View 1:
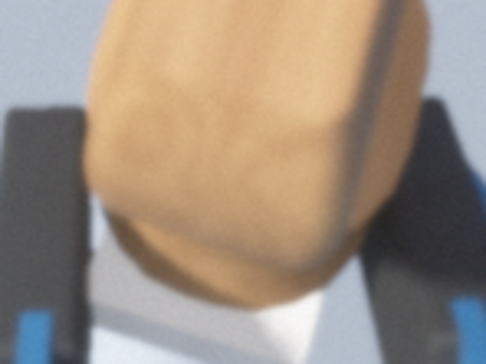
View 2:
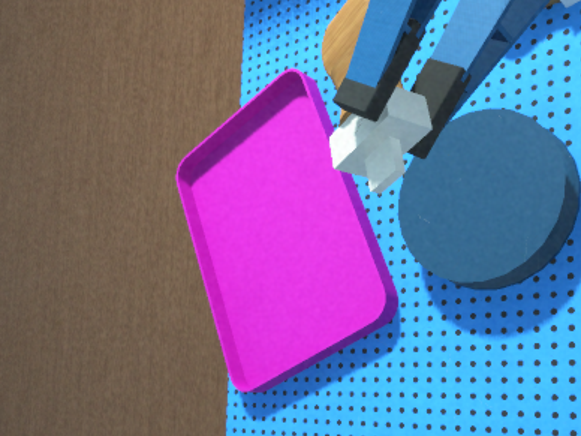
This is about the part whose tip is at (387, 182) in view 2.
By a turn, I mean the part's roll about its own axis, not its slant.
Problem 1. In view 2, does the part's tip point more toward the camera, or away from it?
toward

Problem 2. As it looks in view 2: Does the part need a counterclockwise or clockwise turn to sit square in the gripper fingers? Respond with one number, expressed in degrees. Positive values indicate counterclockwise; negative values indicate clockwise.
-18.9
